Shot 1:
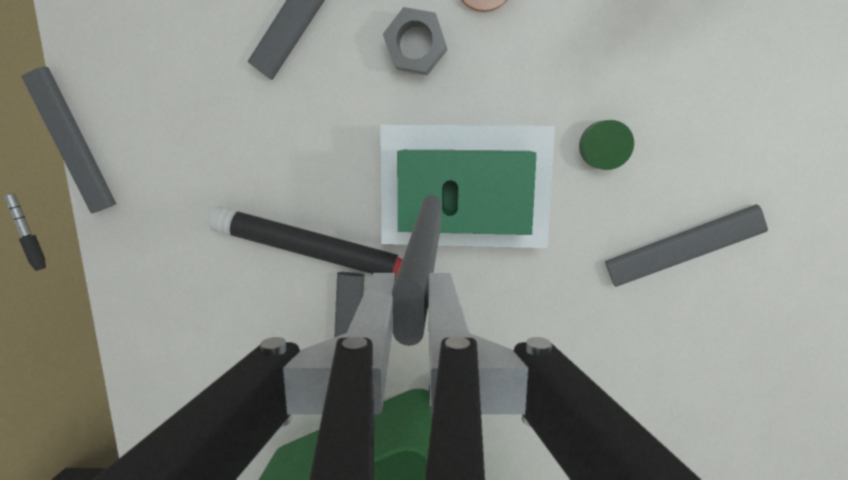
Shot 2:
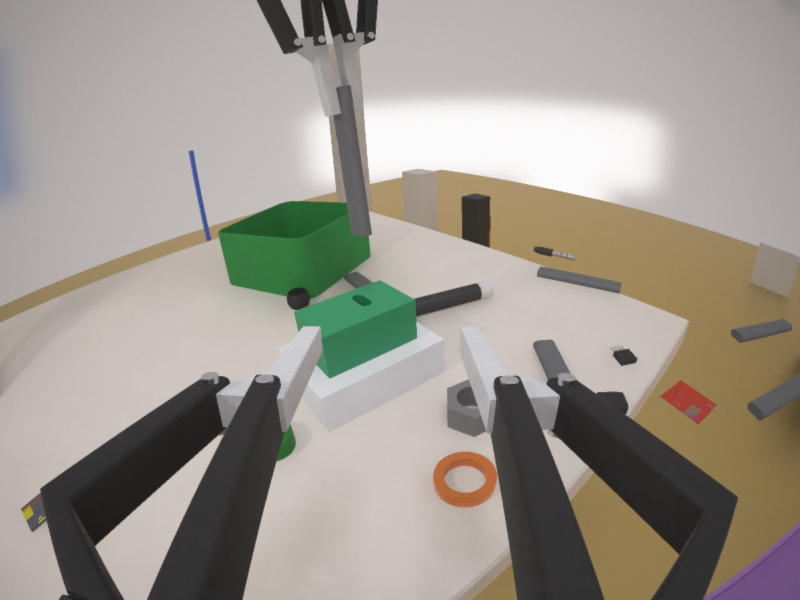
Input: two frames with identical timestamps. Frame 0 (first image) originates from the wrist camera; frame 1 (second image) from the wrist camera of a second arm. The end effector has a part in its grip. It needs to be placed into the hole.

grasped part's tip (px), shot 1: [431, 215]
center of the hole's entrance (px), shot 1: [450, 198]
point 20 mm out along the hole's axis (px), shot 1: [448, 203]
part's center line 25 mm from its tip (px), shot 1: [427, 232]
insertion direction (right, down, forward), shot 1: [0.08, -0.21, 0.98]
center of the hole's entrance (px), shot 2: [361, 300]
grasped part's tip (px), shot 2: [361, 233]
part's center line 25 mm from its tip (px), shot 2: [355, 195]
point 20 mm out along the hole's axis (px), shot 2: [358, 273]
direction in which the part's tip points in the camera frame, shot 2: [0.12, 0.91, 0.39]
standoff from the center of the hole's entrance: 45 mm
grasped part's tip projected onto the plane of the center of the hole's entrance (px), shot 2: [368, 296]
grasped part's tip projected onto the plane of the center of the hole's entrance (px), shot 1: [437, 202]
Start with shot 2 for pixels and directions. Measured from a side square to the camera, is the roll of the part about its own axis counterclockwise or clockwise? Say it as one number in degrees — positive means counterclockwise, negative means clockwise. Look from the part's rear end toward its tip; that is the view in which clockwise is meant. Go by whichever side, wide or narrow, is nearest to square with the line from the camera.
28.6
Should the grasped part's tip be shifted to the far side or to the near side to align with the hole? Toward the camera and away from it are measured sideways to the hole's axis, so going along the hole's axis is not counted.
near side
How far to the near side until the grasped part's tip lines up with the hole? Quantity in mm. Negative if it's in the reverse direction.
5
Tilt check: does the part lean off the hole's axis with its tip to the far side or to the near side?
near side
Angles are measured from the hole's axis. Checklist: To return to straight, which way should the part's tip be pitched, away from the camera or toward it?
The tip should be pitched 5.1° away from the camera.
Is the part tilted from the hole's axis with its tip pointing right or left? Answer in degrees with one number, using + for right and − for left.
3.0
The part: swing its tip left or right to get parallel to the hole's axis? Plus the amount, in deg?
3.0 degrees left
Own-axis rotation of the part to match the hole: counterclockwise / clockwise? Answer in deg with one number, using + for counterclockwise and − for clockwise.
0.0
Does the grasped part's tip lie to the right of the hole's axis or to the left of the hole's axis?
right
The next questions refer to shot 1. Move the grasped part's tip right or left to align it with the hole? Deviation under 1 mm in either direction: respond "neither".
right
